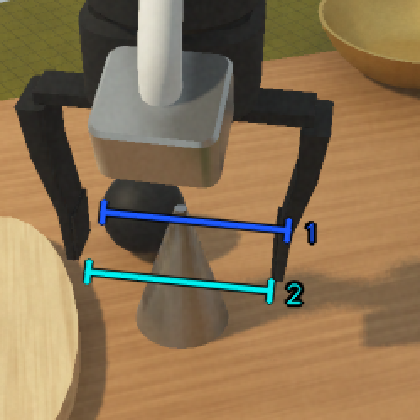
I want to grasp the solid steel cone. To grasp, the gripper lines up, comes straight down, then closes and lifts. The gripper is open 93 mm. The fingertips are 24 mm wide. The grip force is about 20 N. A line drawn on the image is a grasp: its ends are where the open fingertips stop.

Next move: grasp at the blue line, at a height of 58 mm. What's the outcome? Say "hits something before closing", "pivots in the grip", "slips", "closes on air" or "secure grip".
secure grip
